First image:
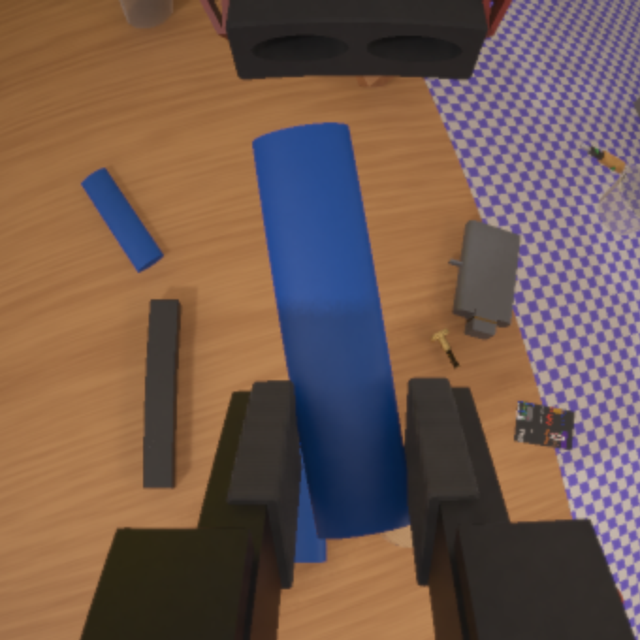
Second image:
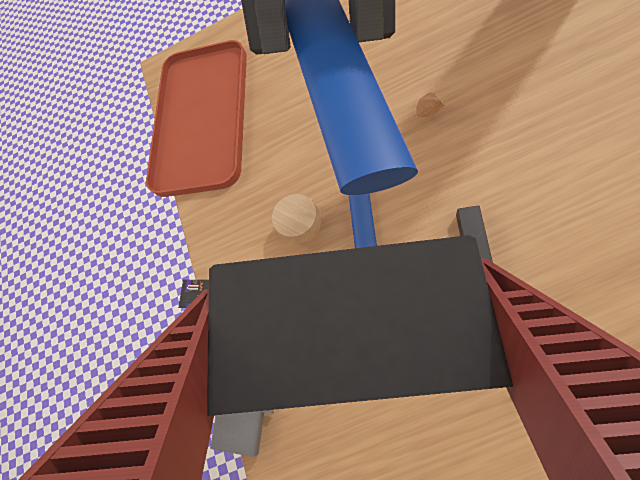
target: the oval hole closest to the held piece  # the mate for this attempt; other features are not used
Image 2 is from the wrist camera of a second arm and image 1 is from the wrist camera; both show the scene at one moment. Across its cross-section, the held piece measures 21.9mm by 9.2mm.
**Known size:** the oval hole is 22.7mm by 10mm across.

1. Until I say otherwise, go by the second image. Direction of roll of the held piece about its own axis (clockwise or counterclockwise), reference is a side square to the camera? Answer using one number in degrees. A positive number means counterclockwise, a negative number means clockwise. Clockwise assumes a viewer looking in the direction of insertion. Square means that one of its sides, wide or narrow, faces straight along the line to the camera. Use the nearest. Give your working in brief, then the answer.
Across its tip, its midline runs from (341, 190) to (417, 172)
Square to the camera, that would run from (342, 196) to (417, 165)
So it's rolled about 15° counterclockwise
=> 15
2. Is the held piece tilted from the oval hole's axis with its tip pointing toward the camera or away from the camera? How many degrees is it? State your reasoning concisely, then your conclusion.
Tip at (379, 181)
50 mm back along its center line: (334, 66)
If it were straight, that would be at (356, 43)
The difference has a component of 14.2 px away from the camera
At about 2.42 px/mm, that's 14.2 / 2.42 = 5.9 mm
Its rear end leans asin(5.9 / 50) = 7° that way, so its tip points toward the camera
=> 7° toward
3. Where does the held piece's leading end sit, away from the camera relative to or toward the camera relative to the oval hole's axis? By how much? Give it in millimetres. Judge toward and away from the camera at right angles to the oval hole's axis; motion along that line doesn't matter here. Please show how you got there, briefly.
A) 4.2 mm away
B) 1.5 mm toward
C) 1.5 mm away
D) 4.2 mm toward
The second image: tip at (379, 181), oval hole at (395, 255)
The first image: tip at (300, 134), oval hole at (299, 48)
Let g be the gap along the axis, d the offset away from the second image's camera, and s the offset to the right in the second image
s ≈ -1.0 mm
In the second image it looks 20.6 mm out along the axis: 0.96 g - 0.29 d = 20.6
In the first image it looks 19.9 mm out along the axis: 0.75 g + 0.66 d - 0.04 s = 19.9
Solving: g = 22.7 mm, d = 4.2 mm
=> A
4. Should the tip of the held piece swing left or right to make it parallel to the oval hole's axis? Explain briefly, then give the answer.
Tip at (379, 181)
50 mm back along its center line: (334, 66)
If it were straight, that would be at (356, 43)
The difference has a component of 26.0 px left
At about 3.11 px/mm, that's 26.0 / 3.11 = 8.4 mm
Its rear end leans asin(8.4 / 50) = 10° that way, so its tip points right
=> Left
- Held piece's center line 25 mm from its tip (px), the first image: (317, 236)
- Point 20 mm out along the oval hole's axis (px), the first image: (297, 113)
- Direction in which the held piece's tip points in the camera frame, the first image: [-0.16, -0.98, -0.14]
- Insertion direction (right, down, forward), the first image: [-0.02, -1.00, 0.01]
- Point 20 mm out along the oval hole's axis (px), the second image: (383, 182)
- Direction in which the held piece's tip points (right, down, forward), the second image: [0.23, 0.85, -0.48]
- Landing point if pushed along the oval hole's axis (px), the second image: (392, 261)
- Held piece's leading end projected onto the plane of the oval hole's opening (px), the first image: (302, 59)
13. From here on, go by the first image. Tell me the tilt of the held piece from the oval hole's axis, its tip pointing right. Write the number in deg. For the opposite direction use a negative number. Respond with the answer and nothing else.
-9
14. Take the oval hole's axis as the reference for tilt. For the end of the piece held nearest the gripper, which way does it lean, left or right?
right
